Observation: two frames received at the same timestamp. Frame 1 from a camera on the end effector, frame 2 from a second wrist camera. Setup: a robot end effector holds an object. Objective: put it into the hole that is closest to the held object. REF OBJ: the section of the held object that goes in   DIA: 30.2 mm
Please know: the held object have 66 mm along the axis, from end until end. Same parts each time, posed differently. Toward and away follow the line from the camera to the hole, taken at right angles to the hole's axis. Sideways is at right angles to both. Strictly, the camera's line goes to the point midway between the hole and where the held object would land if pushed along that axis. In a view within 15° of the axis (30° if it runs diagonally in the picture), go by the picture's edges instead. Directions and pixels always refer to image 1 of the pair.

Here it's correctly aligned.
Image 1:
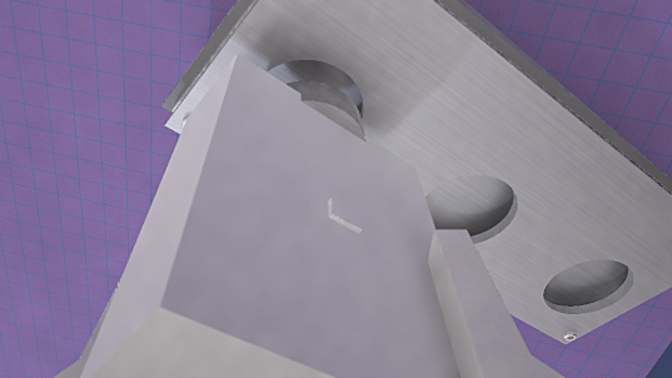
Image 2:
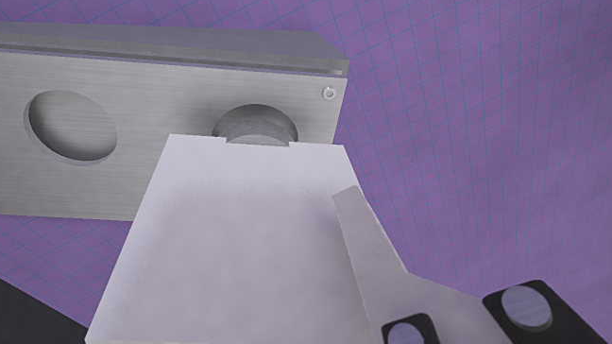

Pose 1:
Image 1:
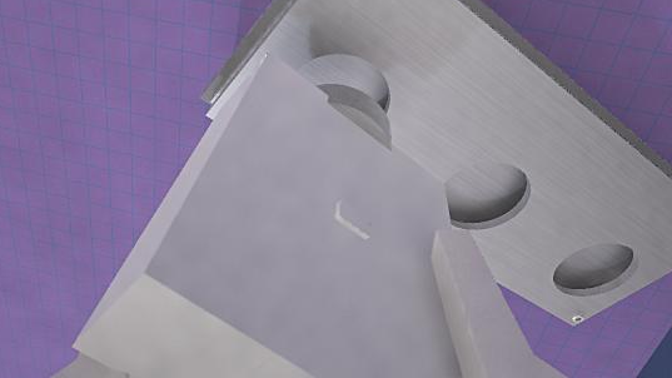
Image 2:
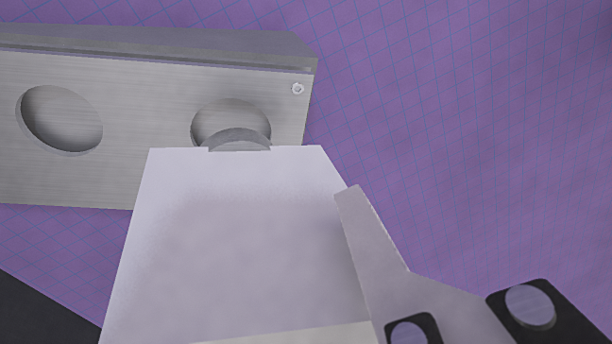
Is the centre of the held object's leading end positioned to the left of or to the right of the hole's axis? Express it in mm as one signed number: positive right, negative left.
-1.4
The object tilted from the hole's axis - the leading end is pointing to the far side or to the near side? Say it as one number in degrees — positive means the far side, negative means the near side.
3
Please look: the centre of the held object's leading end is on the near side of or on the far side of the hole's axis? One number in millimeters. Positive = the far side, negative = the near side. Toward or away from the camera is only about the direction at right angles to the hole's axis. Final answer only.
-2.4
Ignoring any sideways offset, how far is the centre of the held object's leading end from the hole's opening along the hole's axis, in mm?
16.9 mm

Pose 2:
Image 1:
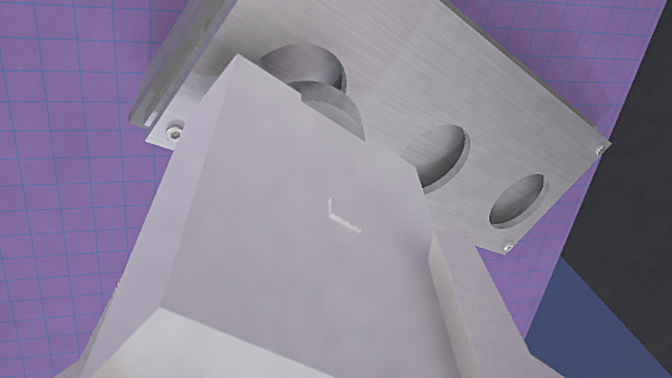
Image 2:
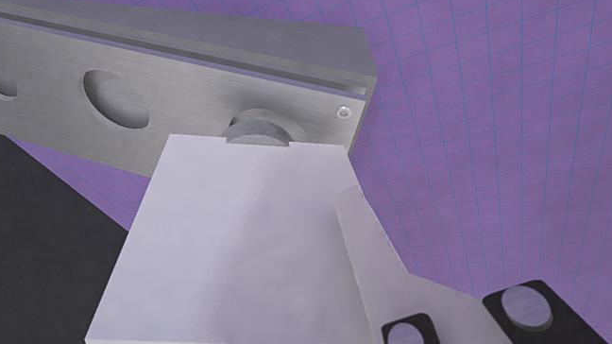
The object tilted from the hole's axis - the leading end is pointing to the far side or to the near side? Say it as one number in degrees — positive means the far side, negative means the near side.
9
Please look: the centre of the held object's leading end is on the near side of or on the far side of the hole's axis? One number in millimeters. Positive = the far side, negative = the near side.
3.5
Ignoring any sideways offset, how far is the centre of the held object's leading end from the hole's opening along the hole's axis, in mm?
9.5 mm

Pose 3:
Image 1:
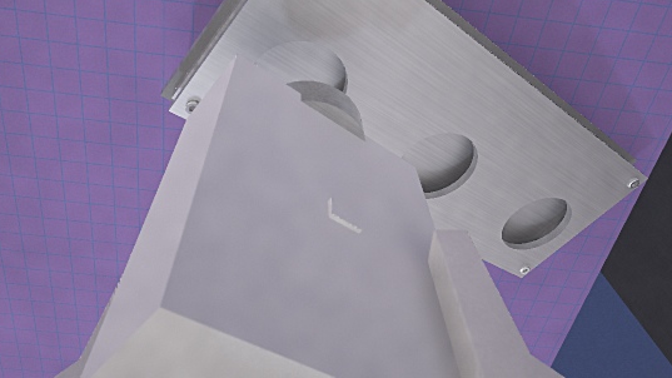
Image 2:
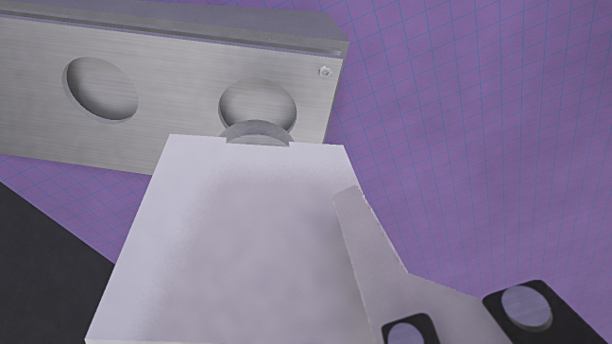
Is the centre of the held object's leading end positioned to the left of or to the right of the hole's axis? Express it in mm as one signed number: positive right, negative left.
-0.3
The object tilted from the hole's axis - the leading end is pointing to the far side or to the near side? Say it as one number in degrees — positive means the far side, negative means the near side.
2
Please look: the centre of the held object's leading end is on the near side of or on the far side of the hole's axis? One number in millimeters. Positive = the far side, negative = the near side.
-2.5
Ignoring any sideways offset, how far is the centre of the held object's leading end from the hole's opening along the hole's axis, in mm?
23.5 mm
